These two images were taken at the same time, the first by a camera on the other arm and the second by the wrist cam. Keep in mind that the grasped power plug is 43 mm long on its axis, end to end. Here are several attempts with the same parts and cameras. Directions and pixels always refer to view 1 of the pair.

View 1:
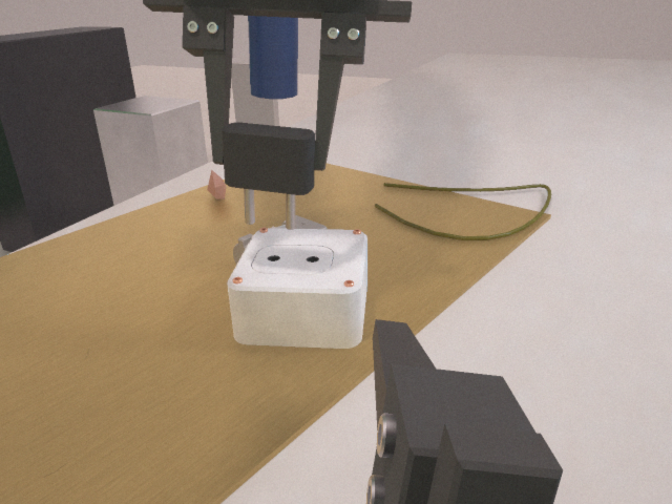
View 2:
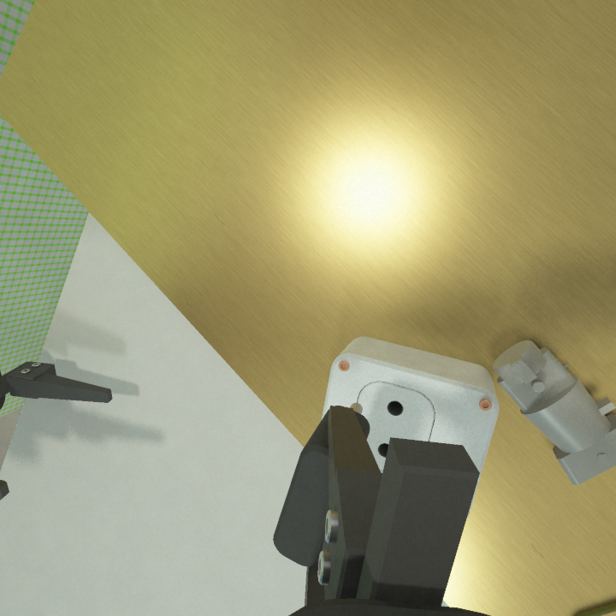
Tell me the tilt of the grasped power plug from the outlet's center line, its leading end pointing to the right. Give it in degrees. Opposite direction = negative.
-3.3
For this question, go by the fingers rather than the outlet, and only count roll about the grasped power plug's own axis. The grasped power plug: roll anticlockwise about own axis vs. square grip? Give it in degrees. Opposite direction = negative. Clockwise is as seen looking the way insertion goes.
-8.6
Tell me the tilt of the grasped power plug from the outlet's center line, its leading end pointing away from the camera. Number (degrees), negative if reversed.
0.7
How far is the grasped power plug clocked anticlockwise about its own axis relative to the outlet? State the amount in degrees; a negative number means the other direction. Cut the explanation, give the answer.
-8.0
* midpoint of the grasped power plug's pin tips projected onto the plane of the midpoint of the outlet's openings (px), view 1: (274, 271)
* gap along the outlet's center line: 23.1 mm

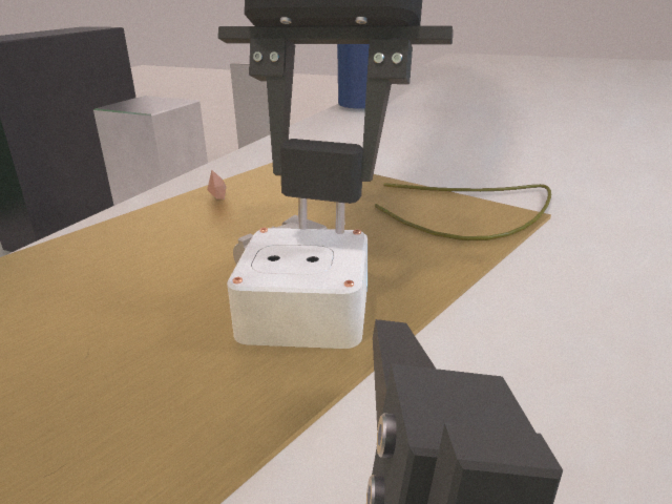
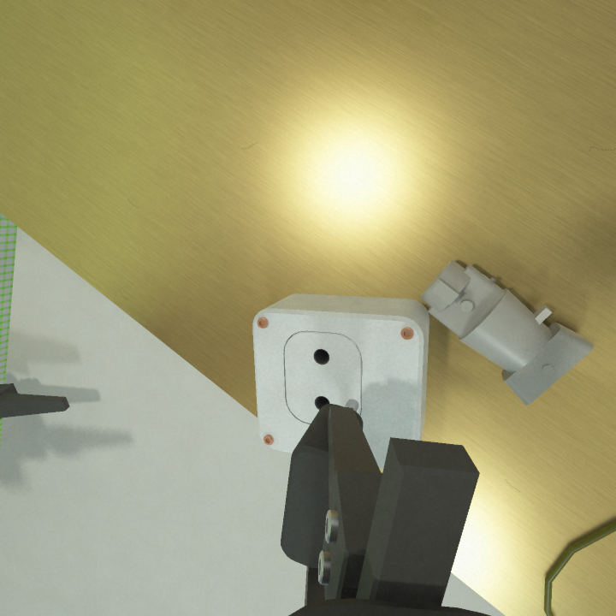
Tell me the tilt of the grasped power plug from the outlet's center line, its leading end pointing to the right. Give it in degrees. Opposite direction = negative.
-2.0
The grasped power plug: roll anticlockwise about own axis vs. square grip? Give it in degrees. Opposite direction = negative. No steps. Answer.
0.0
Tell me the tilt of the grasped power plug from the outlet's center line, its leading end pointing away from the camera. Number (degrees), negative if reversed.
0.5
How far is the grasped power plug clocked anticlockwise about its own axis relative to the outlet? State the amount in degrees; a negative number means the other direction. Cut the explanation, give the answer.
-9.3
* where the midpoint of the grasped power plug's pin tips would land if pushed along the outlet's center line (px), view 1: (322, 247)
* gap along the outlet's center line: 9.4 mm

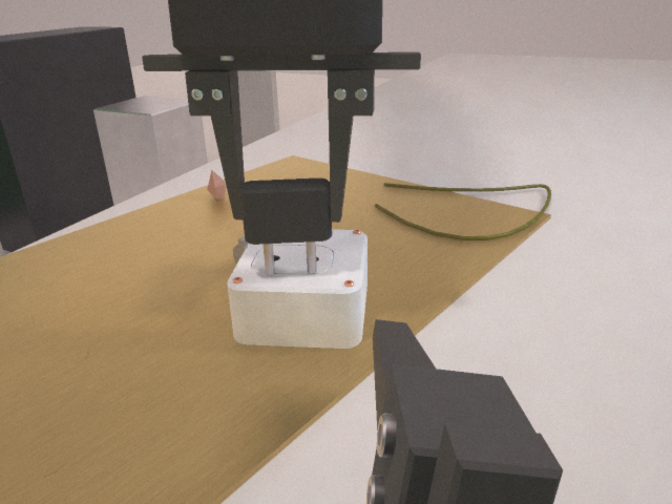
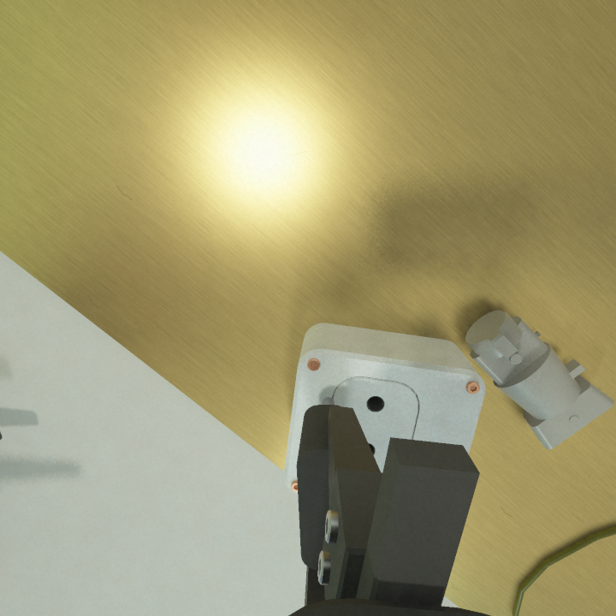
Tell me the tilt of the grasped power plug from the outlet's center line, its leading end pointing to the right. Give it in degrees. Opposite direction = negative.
0.0
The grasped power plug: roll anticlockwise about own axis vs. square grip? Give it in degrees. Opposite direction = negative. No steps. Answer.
9.5
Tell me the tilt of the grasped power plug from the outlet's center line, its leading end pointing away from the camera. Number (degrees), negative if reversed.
0.0
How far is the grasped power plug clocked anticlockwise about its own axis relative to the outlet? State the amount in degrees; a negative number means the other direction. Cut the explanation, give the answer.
9.2
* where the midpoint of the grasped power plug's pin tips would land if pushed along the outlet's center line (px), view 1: (291, 273)
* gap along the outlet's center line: 0.1 mm

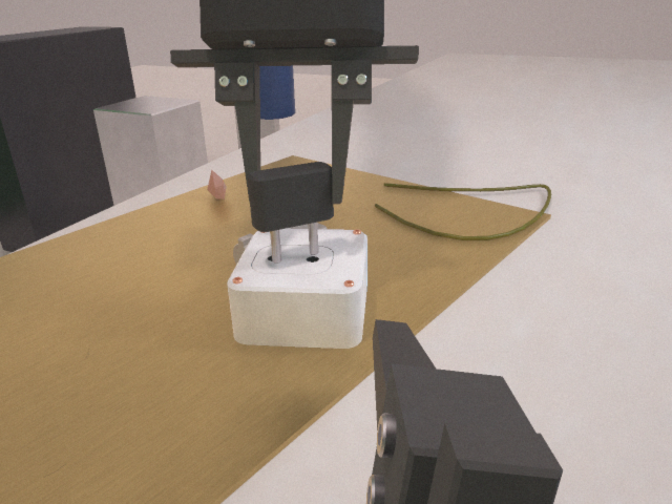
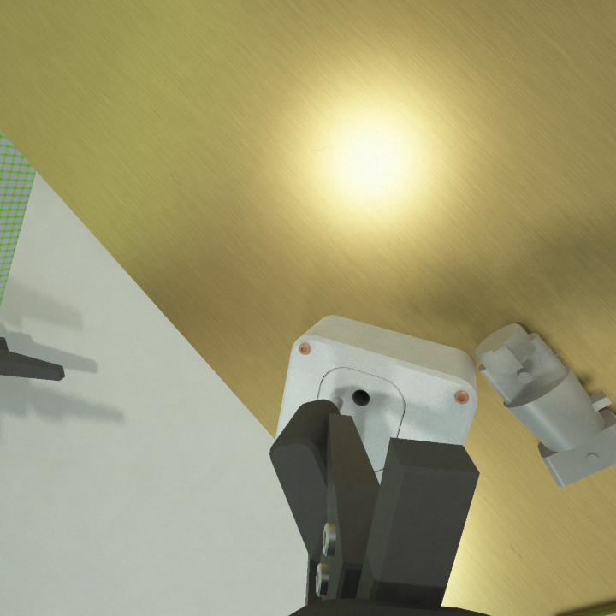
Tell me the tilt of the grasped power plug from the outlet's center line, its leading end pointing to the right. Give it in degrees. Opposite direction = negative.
0.0
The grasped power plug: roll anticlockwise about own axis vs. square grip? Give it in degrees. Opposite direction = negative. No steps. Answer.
29.0
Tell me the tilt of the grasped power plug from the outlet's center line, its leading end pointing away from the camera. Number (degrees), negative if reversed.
-2.2
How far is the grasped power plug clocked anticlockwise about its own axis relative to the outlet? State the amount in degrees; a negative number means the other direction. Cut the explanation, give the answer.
31.8
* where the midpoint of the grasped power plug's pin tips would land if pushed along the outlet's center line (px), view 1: (296, 261)
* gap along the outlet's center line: 1.9 mm

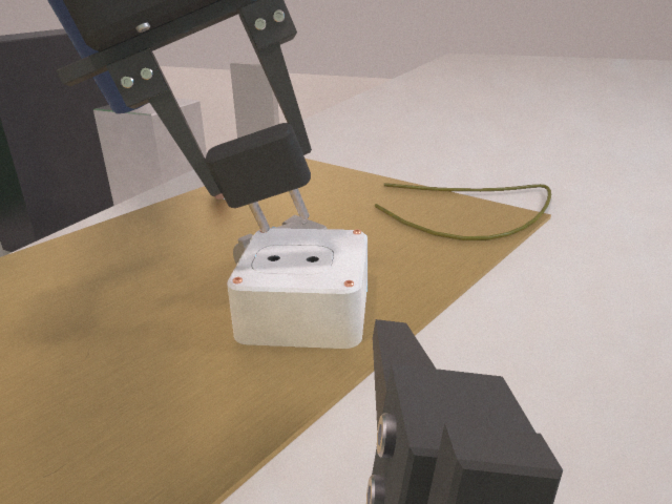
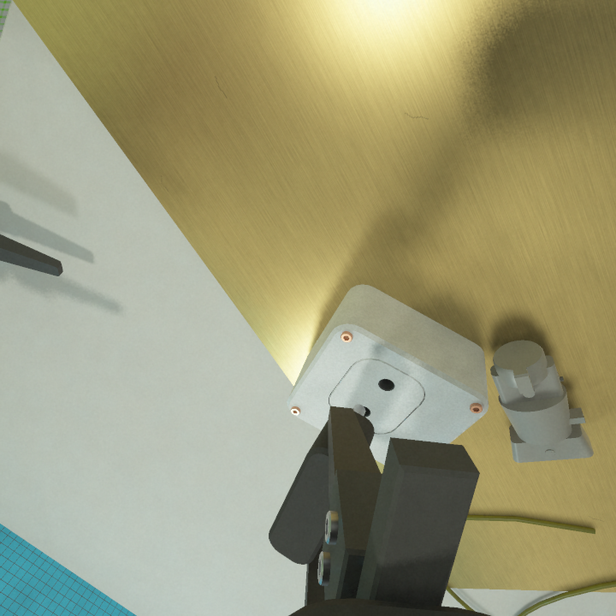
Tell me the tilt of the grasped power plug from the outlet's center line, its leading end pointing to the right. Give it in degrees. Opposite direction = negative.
17.9
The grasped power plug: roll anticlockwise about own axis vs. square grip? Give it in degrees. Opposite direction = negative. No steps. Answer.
-14.9
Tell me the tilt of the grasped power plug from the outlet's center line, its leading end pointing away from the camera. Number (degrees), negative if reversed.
8.3
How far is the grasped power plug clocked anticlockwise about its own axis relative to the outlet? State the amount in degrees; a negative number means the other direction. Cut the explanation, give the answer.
7.7
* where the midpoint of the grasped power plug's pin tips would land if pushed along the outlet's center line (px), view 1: (288, 265)
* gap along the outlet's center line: 21.4 mm
